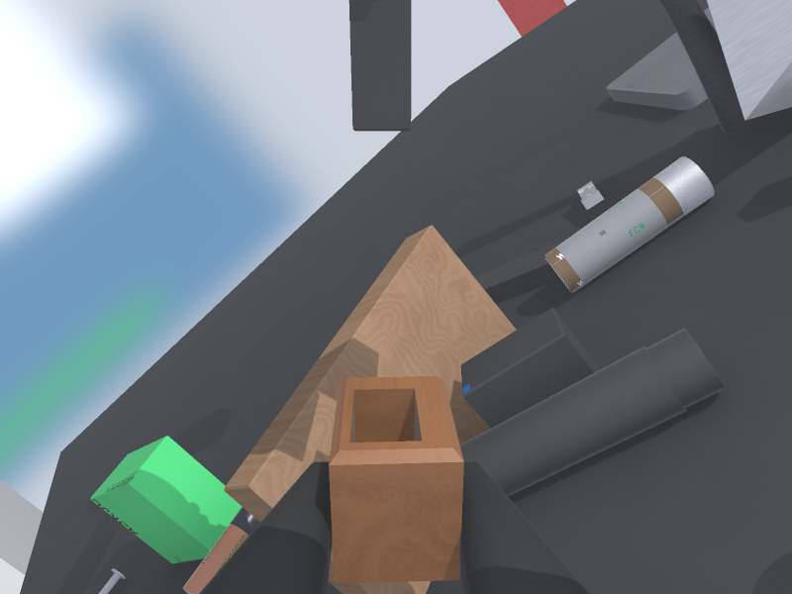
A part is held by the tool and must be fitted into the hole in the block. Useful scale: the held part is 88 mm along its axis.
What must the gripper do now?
It's lined up and straight, so slide it straight in.
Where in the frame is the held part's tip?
[381, 128]
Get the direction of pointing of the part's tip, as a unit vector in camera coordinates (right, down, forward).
[0.01, 0.95, 0.32]
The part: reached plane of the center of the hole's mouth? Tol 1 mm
No
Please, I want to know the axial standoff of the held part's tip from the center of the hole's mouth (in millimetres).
61.3 mm
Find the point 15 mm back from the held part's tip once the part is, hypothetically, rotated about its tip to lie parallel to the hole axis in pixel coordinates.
[380, 43]
